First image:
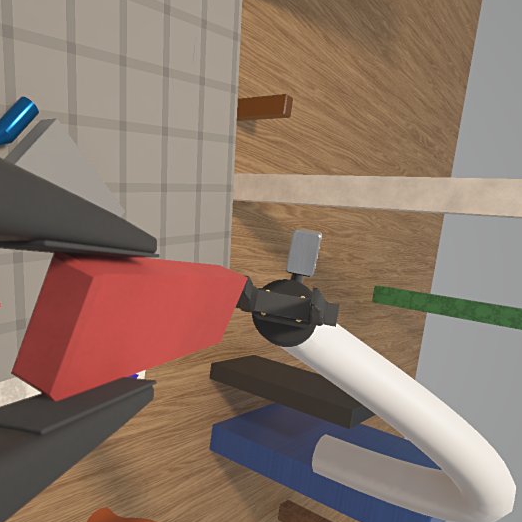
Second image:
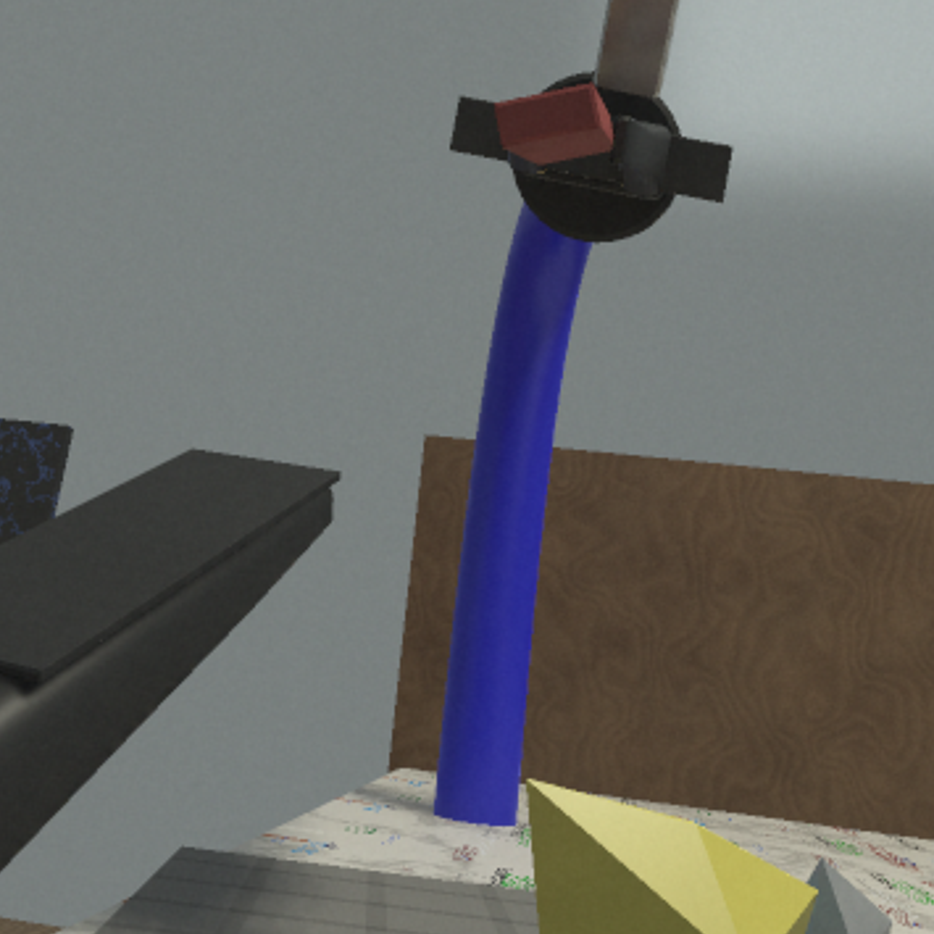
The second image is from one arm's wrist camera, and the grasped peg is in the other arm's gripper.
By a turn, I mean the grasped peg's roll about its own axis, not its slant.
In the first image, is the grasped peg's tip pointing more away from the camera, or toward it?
away

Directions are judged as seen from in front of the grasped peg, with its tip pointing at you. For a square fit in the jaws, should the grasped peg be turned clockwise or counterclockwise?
clockwise

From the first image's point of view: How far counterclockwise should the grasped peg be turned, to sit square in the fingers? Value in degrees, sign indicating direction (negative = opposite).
22
